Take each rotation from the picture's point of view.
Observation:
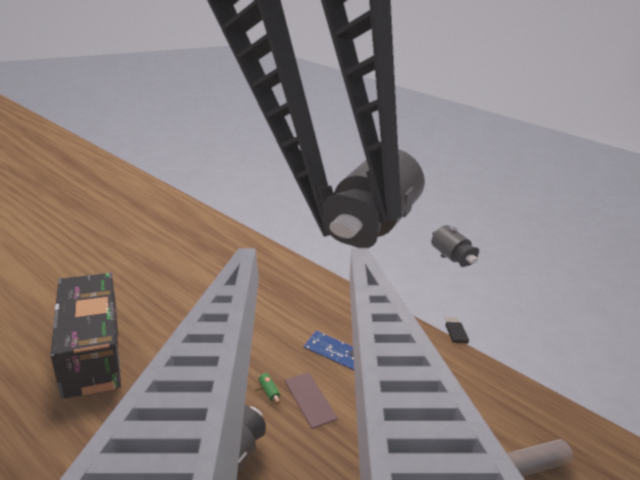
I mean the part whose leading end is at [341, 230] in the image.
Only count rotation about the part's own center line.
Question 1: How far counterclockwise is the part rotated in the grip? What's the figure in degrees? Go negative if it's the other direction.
-30
